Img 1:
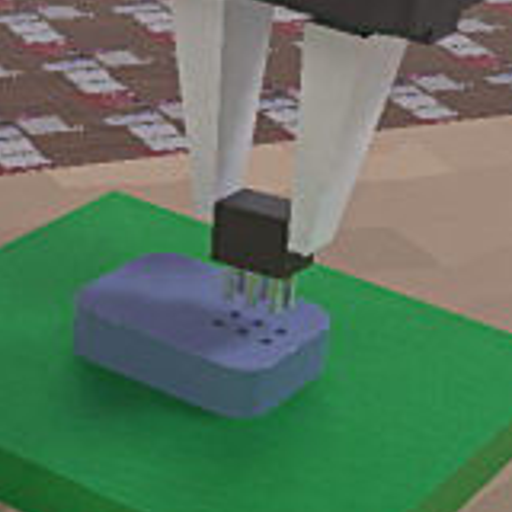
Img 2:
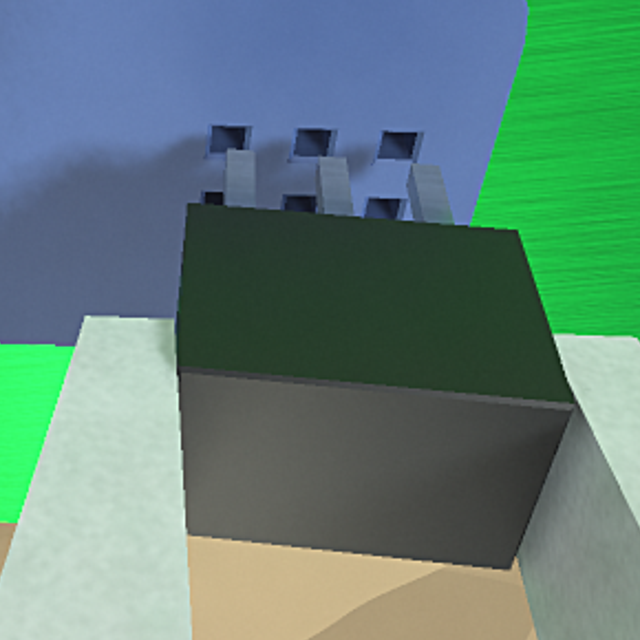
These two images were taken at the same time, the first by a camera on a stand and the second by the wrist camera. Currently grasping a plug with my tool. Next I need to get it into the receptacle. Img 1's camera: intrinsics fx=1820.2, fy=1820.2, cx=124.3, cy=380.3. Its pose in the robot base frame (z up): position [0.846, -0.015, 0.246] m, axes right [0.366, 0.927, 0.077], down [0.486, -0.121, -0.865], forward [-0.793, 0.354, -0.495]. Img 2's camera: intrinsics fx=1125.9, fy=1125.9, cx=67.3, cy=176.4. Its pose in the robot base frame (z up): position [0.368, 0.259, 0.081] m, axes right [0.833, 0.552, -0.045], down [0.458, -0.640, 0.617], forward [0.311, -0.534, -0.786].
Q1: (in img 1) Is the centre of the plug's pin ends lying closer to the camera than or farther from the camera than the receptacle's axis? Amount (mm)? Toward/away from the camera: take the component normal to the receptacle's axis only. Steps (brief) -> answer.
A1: Img 1: tip at (258, 303), receptacle at (249, 326)
Img 2: tip at (323, 204), receptacle at (306, 179)
Let g be the gap along the axis, d the offset away from img 1's camera, and s the offset to the right in img 1
s ≈ 1.5 mm
In img 1 it looks 7.2 mm out along the axis: 0.89 g + 0.46 d = 7.2
In img 2 it looks 2.5 mm out along the axis: 0.63 g - 0.76 d - 0.16 s = 2.5
Solving: g = 7.0 mm, d = 2.2 mm
=> Farther, 2.2 mm
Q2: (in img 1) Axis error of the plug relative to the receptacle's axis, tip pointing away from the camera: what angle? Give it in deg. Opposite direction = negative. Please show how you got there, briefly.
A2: If it were straight, the plug would be seen about 63° from end-on
It's seen about 68° from end-on
Its back end leans 68 - 63 = 5° farther from the camera, so its tip points closer to the camera
=> -5
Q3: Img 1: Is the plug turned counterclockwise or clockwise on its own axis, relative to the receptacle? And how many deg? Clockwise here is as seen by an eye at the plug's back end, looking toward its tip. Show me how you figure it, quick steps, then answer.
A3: Across its tip, its midline runs from (231, 295) to (284, 311)
Matched to the receptacle, that would run from (231, 295) to (284, 311)
So it's rolled about 0°
=> 0 degrees
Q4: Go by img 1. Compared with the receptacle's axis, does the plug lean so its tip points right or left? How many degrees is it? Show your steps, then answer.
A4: Tip at (258, 303)
30 mm back along its center line: (265, 207)
If it were straight, that would be at (269, 211)
The difference has a component of 4.6 px left
At about 3.47 px/mm, that's 4.6 / 3.47 = 1.3 mm
Its back end leans asin(1.3 / 30) = 2° that way, so its tip points right
=> Right, 2 degrees
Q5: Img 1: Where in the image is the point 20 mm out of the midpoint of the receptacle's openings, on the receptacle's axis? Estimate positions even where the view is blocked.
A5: (257, 266)
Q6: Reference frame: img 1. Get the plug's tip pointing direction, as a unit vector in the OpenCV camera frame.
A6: [-0.04, 0.91, 0.42]
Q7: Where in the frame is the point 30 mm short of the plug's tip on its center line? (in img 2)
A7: (350, 462)
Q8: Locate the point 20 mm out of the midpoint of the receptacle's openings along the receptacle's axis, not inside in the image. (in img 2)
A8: (336, 328)
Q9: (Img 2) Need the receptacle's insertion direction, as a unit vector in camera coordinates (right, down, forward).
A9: [0.05, -0.62, 0.79]
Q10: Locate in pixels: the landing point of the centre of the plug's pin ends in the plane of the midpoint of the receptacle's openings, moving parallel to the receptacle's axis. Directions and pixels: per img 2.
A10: (313, 157)
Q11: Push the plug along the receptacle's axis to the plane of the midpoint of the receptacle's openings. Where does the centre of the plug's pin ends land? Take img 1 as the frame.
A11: (255, 324)
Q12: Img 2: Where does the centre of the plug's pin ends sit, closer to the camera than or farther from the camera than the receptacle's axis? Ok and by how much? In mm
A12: Closer, 2.4 mm
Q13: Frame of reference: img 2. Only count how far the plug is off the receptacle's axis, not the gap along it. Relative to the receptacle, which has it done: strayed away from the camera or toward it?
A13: toward
